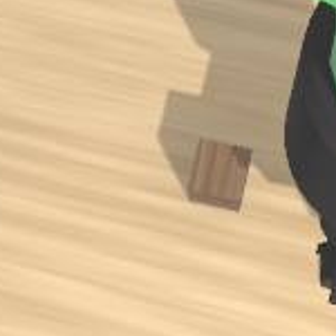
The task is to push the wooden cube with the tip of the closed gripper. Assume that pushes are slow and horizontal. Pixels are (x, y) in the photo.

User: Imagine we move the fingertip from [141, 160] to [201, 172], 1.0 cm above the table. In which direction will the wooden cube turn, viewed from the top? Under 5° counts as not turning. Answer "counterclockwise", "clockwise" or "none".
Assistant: none
